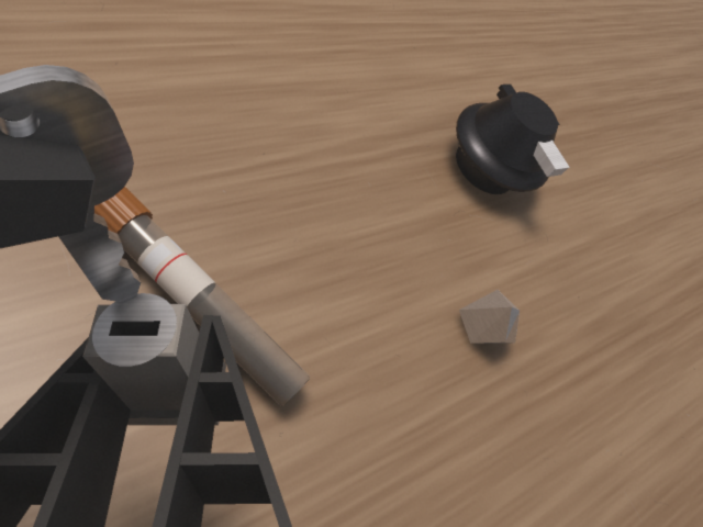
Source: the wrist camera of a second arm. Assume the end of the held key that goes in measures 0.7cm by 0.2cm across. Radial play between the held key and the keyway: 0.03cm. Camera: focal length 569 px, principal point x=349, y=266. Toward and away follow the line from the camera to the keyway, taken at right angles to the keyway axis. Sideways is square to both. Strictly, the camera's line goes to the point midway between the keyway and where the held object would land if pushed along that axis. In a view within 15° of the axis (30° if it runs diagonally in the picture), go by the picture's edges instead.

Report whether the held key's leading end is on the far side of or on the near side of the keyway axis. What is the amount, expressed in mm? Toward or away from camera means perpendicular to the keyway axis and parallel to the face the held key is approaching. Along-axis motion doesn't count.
far side, 6.2 mm

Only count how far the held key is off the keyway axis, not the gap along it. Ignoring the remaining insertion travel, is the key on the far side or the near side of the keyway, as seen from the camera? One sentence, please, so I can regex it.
It is on the far side.

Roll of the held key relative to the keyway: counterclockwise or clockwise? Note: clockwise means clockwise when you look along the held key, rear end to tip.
counterclockwise

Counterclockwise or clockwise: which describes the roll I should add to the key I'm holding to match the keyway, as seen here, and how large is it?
Clockwise, 29°.

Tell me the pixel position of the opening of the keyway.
x=134, y=328

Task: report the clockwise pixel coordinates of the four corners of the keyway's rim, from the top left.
x=112, y=321, x=160, y=320, x=157, y=335, x=108, y=336

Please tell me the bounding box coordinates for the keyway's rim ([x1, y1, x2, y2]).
[108, 320, 160, 336]

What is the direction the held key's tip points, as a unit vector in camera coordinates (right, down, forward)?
[0.00, 0.57, 0.82]

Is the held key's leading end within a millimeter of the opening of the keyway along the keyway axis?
yes

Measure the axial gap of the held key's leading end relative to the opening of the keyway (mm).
0.2 mm

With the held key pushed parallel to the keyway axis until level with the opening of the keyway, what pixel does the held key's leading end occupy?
x=128, y=295
